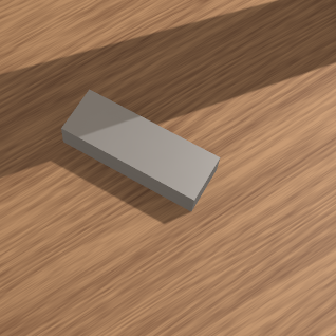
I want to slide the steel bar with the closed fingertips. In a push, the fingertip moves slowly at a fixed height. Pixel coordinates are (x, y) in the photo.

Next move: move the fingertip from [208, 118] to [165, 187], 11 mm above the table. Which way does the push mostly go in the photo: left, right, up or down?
down

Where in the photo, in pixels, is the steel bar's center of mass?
[139, 149]

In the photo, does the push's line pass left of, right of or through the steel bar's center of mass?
Right of it

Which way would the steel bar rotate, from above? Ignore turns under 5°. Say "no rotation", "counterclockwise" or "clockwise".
clockwise
